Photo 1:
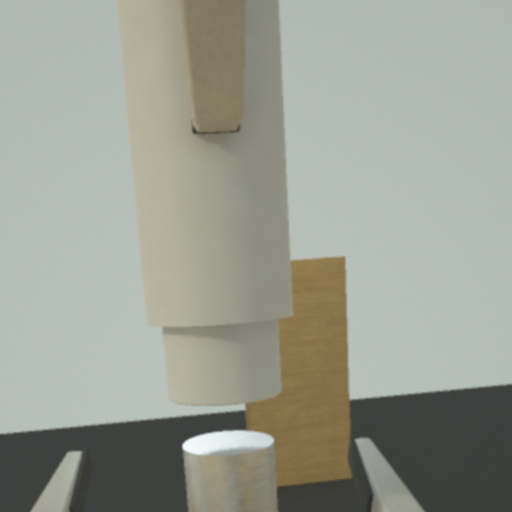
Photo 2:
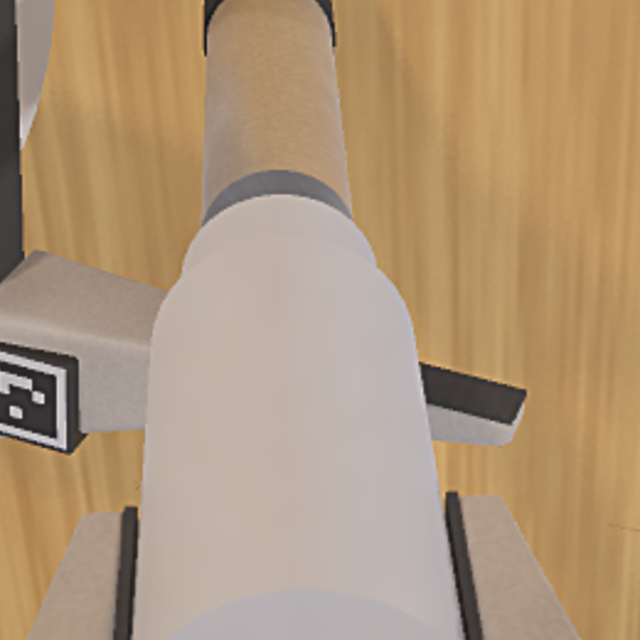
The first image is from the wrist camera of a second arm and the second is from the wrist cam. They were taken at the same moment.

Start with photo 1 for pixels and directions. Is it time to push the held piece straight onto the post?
Yes. It's lined up and straight, so slide it straight on.
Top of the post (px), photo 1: (228, 442)
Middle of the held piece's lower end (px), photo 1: (224, 394)
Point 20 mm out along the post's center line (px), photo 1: (221, 348)
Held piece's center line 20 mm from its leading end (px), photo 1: (218, 297)
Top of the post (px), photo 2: (277, 239)
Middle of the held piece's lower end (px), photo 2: (279, 281)
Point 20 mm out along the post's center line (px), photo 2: (281, 323)
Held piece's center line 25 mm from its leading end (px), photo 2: (285, 398)
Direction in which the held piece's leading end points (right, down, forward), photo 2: [-0.04, -0.57, 0.82]
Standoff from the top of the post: 10 mm
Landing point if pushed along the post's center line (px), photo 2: (277, 239)
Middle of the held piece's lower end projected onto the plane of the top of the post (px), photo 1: (228, 442)
